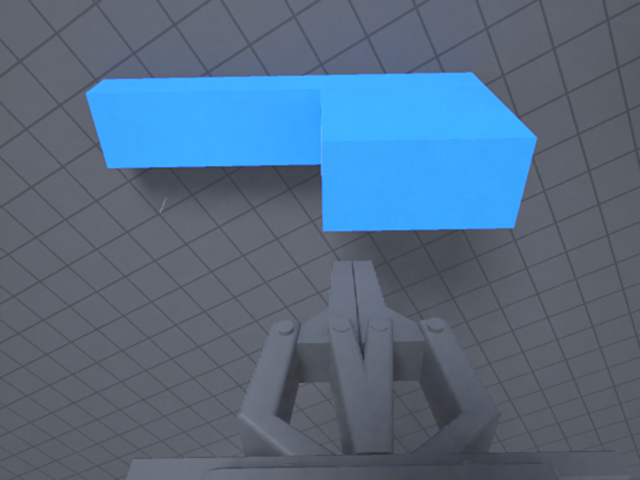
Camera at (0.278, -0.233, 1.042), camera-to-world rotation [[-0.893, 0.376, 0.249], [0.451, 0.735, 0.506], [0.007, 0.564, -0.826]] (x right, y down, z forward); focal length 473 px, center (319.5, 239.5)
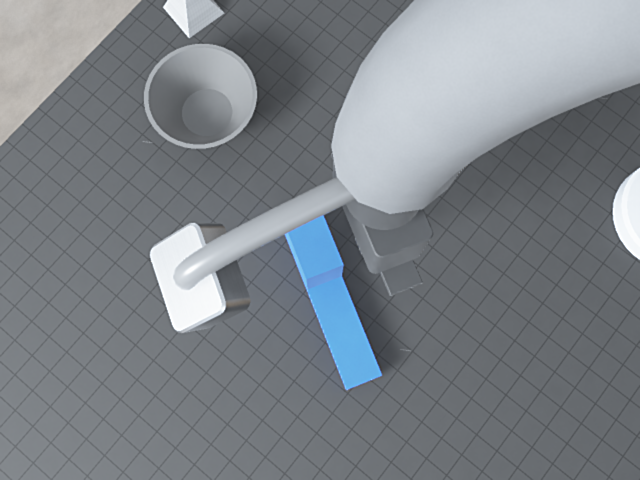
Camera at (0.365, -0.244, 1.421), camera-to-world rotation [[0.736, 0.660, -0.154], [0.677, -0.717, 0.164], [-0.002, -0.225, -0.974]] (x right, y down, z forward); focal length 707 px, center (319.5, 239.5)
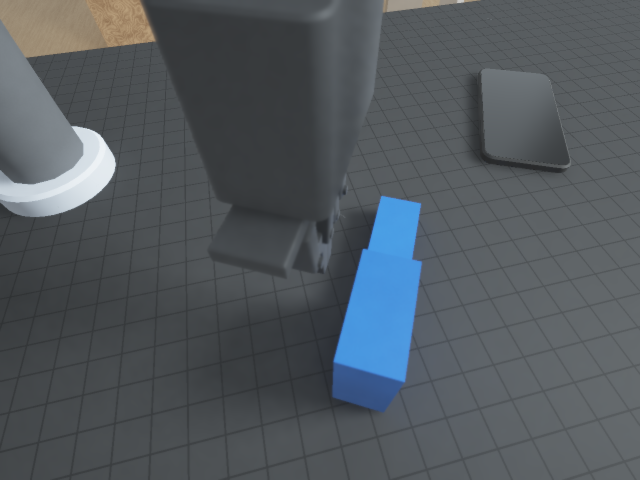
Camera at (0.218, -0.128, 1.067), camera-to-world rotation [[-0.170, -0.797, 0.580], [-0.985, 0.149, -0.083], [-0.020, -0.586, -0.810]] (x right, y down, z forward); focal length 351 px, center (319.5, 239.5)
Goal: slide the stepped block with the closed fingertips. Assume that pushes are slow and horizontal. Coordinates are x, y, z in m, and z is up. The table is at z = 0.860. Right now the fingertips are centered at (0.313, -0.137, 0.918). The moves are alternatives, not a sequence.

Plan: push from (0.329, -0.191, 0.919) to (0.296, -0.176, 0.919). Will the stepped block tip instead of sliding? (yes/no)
no

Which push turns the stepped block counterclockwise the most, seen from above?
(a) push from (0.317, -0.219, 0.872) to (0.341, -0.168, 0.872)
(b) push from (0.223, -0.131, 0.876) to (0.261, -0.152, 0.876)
(a)

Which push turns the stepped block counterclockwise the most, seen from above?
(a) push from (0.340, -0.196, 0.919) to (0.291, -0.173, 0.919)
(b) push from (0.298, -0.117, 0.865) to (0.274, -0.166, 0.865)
(b)

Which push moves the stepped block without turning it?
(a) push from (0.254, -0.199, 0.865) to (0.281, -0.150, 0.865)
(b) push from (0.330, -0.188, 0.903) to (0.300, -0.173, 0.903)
(b)

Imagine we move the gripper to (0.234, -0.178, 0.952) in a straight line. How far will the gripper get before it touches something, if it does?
All the way
